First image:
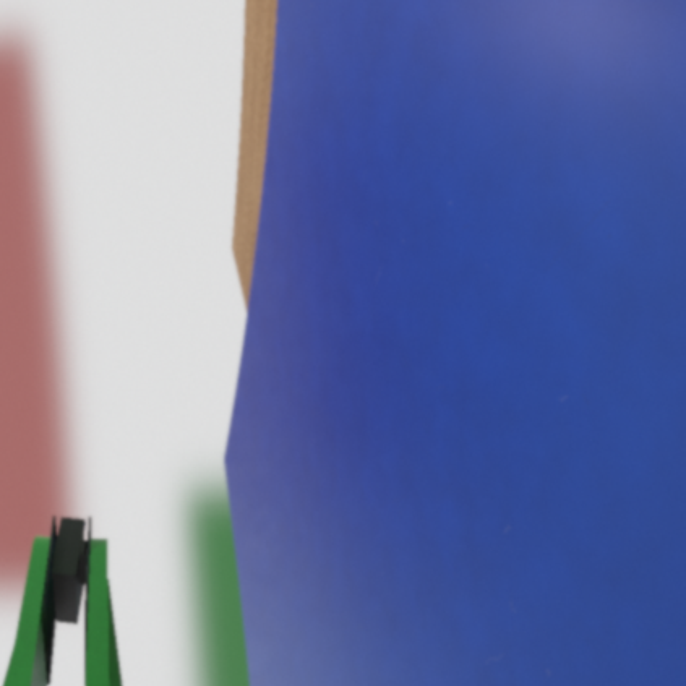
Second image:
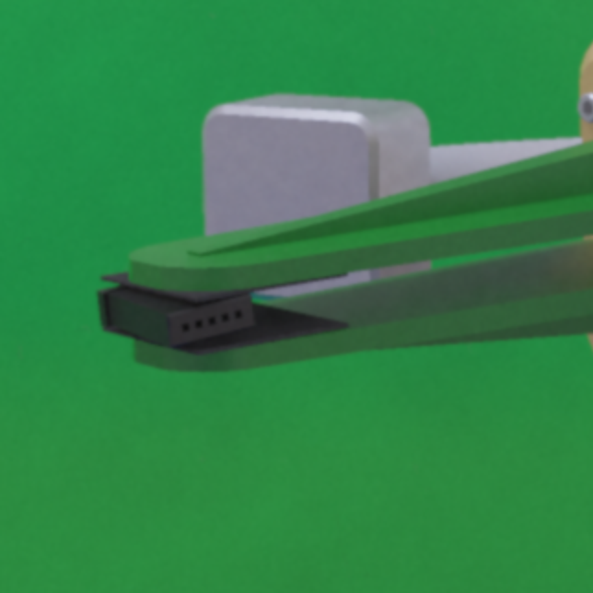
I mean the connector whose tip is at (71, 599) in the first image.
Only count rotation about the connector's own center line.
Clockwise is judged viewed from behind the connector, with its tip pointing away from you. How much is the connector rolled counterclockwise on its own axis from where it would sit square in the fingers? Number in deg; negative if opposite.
-5

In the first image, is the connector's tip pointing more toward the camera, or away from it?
Away

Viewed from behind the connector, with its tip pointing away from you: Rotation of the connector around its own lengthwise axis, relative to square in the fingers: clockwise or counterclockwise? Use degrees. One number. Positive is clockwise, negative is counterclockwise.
5
